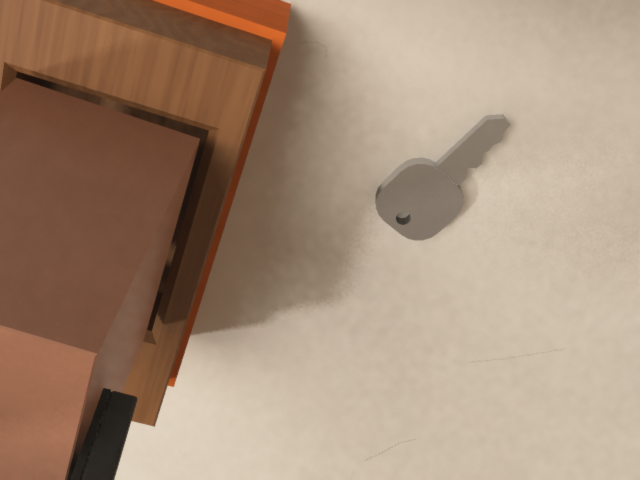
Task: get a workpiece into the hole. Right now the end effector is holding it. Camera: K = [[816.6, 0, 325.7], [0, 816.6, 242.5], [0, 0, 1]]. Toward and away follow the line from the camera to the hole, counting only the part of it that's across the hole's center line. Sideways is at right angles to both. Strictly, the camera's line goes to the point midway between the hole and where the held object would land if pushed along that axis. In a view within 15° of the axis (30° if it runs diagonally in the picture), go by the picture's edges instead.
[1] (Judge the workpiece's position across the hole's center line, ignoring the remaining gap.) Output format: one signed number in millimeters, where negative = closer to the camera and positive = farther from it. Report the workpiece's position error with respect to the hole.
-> -1.3
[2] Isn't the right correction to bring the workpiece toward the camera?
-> No
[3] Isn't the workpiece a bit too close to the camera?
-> Yes
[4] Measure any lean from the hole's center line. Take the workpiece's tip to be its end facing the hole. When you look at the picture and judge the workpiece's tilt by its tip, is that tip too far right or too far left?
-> The tip is too far right.
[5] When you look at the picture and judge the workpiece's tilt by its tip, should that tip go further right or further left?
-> The tip should go further left.
